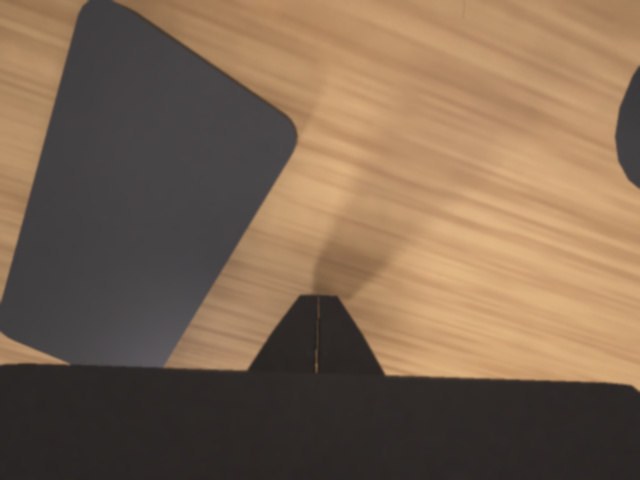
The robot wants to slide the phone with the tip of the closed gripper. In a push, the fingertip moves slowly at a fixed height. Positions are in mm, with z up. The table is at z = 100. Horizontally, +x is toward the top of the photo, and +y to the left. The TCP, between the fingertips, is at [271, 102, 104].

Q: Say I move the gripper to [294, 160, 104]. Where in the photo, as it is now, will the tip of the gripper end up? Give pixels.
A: [170, 259]

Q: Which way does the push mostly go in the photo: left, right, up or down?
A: left

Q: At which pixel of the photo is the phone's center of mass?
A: [131, 242]

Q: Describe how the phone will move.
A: It slides along with almost no turn.

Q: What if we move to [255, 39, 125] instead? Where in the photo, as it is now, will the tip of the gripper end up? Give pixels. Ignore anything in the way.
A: [485, 380]

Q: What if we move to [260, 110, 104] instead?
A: [300, 330]

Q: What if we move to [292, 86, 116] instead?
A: [363, 281]
